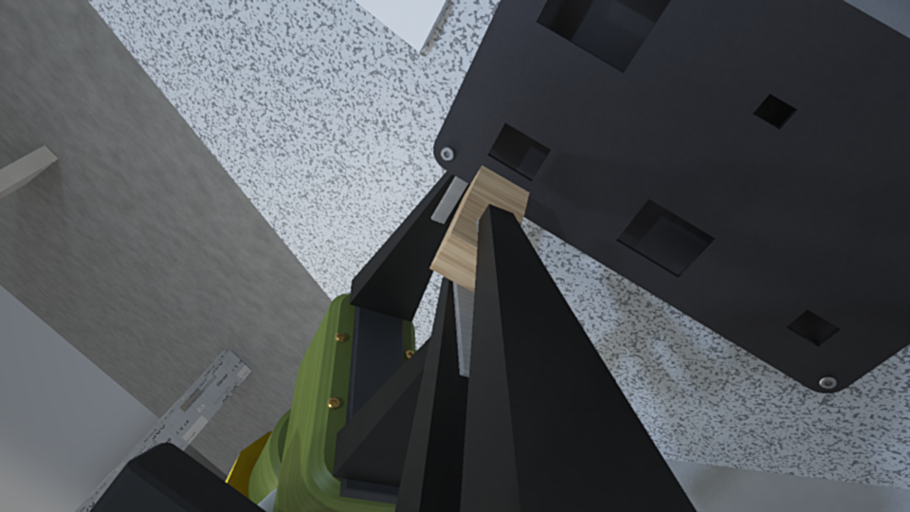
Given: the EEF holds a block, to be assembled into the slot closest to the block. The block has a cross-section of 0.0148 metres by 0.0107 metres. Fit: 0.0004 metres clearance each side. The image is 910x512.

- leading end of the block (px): (496, 194)
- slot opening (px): (518, 152)
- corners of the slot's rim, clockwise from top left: (505, 122), (551, 149), (531, 181), (487, 155)
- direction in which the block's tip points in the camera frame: [0.22, -0.52, 0.82]
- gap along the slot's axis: 18.0 mm
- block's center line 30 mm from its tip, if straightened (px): (463, 241)
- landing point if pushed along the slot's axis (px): (510, 172)
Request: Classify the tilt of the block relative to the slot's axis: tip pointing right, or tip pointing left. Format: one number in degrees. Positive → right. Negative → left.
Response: -6
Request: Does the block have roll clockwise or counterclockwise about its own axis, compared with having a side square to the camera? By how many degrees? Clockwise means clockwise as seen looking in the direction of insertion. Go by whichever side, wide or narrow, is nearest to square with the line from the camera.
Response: clockwise, 11°
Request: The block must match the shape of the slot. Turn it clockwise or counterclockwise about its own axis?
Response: counterclockwise
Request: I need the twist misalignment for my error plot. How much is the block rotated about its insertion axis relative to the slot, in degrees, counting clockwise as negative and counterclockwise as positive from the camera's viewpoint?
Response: -2°
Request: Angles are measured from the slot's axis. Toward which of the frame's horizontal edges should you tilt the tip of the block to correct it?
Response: Toward the bottom edge
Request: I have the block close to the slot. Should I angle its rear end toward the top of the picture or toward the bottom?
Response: Top
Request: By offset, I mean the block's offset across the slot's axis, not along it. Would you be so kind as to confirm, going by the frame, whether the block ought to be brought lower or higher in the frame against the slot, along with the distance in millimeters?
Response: Higher, 6.5 mm
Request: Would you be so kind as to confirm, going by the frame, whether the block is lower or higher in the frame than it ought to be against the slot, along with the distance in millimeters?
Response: Lower, 6.5 mm
